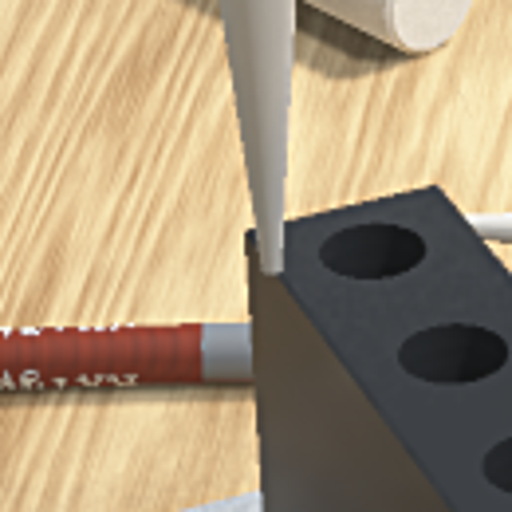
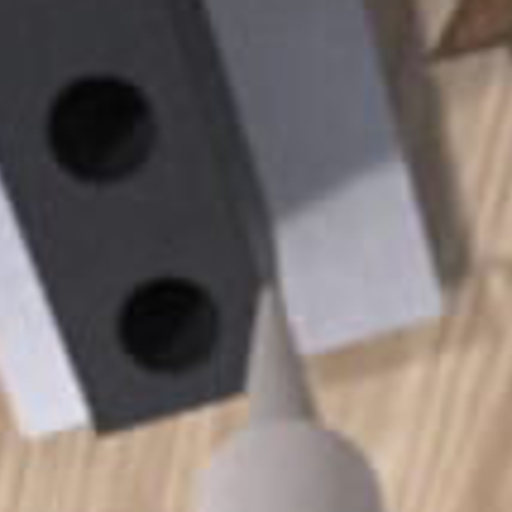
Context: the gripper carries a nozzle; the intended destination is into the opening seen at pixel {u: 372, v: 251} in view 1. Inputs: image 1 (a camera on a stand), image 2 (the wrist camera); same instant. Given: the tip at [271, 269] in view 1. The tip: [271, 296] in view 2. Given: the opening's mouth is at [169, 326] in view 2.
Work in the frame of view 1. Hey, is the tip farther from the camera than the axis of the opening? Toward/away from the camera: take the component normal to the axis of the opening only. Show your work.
View 1: tip at [271, 269], opening at [372, 251]
View 2: tip at [271, 296], opening at [169, 326]
Let g be the gap along the axis, d the offset away from view 1's camera, and s the offset to the right in view 1
s ≈ -12.3 mm
In view 1 it looks -1.5 mm out along the axis: 0.85 g + 0.52 d + 0.01 s = -1.5
In view 2 it looks -3.6 mm out along the axis: 0.39 g + 0.92 d - 0.02 s = -3.6
Solving: g = 1.3 mm, d = -4.7 mm
Answer: No
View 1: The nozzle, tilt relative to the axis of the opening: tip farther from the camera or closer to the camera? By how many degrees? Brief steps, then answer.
Tip at [271, 269]
30 mm back along its center line: [260, 49]
If it were straight, that would be at [257, 51]
The difference has a component of 1.8 px farther from the camera
At about 4.13 px/mm, that's 1.8 / 4.13 = 0.4 mm
Its rear end leans asin(0.4 / 30) = 1° that way, so its tip points closer to the camera
Answer: Closer, 1°
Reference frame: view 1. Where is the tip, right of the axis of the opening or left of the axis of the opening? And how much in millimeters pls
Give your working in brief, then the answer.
Tip at [271, 269], opening at [372, 251]
Gap along the axis ≈ 1.2 mm
Pushed straight in, it lands at [272, 277]
Its miss has a component of 102.1 px left
Scale that way ≈ 8.32 px/mm
Offset = 102.1 / 8.32 = 12.3 mm
Answer: Left, 12.3 mm
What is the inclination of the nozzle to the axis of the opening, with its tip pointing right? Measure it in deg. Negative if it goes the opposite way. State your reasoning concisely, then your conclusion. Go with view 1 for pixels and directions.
Tip at [271, 269]
30 mm back along its center line: [260, 49]
If it were straight, that would be at [257, 51]
The difference has a component of 2.3 px right
At about 8.61 px/mm, that's 2.3 / 8.61 = 0.3 mm
Its rear end leans asin(0.3 / 30) = 1° that way, so its tip points left
Answer: -1
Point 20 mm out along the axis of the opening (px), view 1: [365, 108]
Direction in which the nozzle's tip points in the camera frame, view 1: [-0.01, 0.88, 0.48]
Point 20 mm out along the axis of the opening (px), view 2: [169, 396]
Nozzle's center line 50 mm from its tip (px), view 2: [286, 493]
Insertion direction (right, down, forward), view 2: [0.00, -0.58, 0.81]
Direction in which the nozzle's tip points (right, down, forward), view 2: [0.01, -0.59, 0.81]
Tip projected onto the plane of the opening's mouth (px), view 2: [270, 292]
